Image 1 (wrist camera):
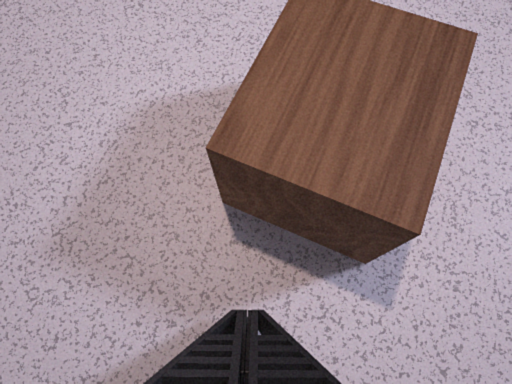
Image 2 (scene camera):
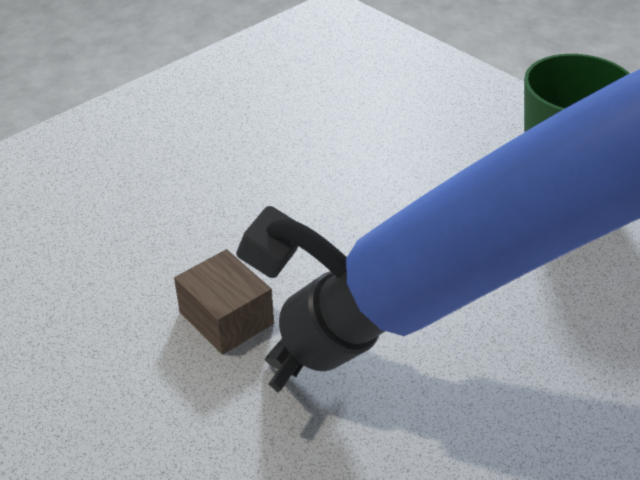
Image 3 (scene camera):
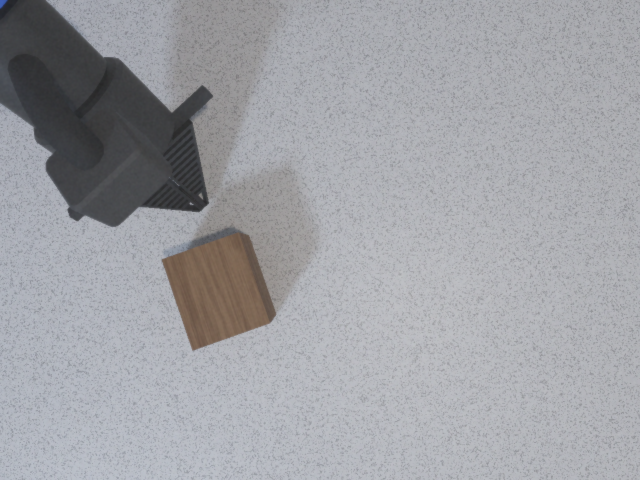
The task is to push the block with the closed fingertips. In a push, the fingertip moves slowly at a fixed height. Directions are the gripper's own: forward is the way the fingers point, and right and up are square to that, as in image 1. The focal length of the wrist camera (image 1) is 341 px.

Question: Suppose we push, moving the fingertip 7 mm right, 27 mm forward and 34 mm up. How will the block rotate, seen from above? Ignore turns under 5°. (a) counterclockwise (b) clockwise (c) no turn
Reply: b

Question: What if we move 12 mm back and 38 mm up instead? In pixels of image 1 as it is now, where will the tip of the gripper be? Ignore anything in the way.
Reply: (244, 206)

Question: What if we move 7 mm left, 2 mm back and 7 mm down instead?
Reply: (222, 345)
